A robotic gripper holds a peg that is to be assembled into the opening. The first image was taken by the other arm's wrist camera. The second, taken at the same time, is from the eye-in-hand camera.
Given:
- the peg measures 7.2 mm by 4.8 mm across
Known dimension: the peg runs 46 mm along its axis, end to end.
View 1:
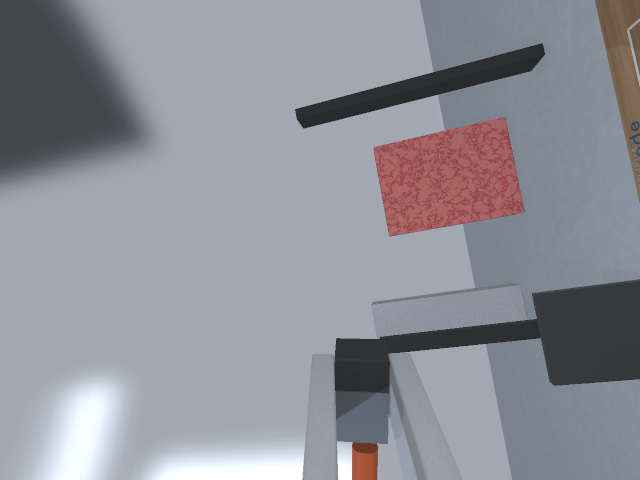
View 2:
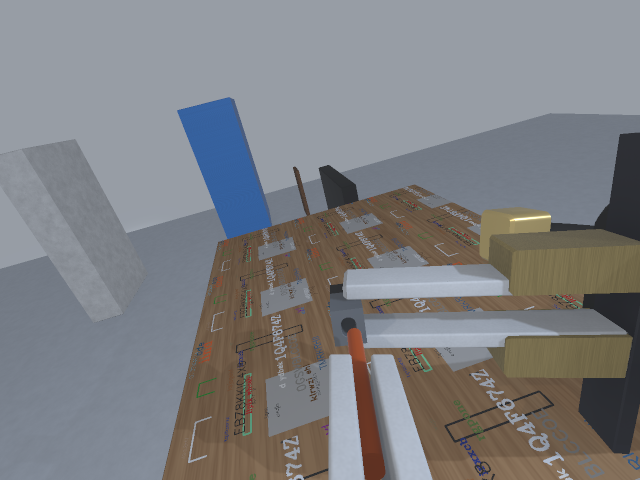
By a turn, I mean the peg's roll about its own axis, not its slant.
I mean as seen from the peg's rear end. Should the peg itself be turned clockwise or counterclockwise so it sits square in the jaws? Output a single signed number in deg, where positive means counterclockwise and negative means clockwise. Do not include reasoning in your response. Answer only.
-8
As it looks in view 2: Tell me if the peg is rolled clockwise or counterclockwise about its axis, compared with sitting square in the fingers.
Counterclockwise
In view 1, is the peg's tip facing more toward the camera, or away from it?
Toward
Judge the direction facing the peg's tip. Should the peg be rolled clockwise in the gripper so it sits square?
No
